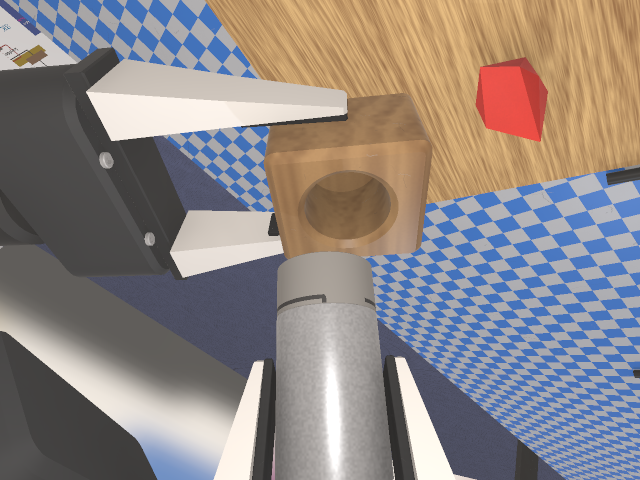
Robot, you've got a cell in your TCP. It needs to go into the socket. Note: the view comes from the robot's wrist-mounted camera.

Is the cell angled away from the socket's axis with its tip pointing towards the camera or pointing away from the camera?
towards

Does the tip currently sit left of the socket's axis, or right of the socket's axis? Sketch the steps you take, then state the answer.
Tip at [324, 270], socket at [348, 212]
Gap along the axis ≈ 18.3 mm
Pushed straight in, it lands at [323, 226]
Its miss has a component of 25.5 px left
Scale that way ≈ 3.26 px/mm
Offset = 25.5 / 3.26 = 7.8 mm
Answer: left

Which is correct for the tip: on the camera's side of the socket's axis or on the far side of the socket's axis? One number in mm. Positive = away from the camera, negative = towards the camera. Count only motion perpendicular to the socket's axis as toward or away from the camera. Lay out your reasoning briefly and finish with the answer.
Tip at [324, 270], socket at [348, 212]
Gap along the axis ≈ 18.3 mm
Pushed straight in, it lands at [323, 226]
Its miss has a component of 12.0 px away from the camera
Scale that way ≈ 2.47 px/mm
Offset = 12.0 / 2.47 = 4.9 mm
Answer: 4.9
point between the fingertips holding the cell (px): [329, 368]
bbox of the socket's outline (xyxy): [304, 176, 391, 243]
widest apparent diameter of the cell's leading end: 94 px
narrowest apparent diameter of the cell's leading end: 36 px
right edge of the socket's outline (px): [391, 209]
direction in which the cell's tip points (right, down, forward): [-0.04, -0.89, 0.45]
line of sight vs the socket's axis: 40°
